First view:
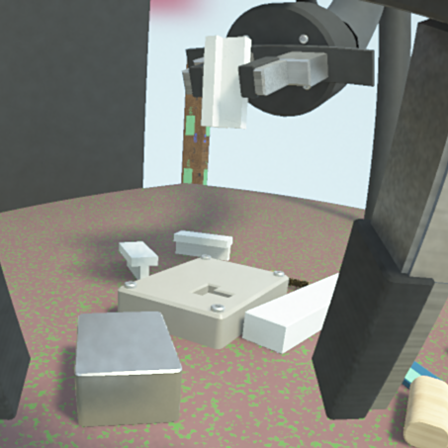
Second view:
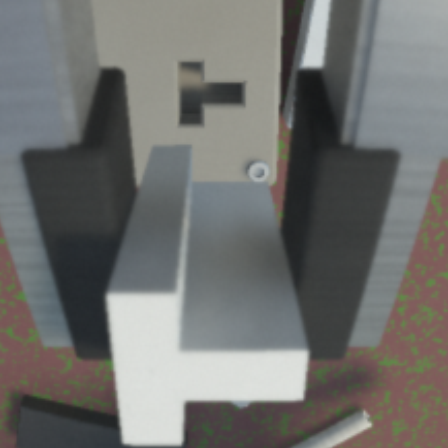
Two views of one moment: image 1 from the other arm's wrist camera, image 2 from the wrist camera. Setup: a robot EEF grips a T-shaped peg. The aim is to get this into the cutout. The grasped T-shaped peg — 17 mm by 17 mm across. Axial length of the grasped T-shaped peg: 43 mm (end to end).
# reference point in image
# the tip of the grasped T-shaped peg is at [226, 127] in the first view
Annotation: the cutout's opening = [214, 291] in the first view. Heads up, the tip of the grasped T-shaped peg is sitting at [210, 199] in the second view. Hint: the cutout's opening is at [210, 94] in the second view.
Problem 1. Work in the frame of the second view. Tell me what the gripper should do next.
It's lined up and straight, so guide it straight in.
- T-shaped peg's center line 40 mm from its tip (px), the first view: [230, 45]
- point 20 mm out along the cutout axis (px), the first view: [218, 252]
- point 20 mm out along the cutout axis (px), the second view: [210, 110]
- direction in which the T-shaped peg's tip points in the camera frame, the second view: [0.00, -0.46, 0.89]
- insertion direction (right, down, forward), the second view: [0.00, -0.46, 0.89]
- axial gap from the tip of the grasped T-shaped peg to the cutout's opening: 80.6 mm
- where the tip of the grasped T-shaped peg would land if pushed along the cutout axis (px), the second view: [210, 94]
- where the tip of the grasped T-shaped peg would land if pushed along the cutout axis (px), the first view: [215, 291]
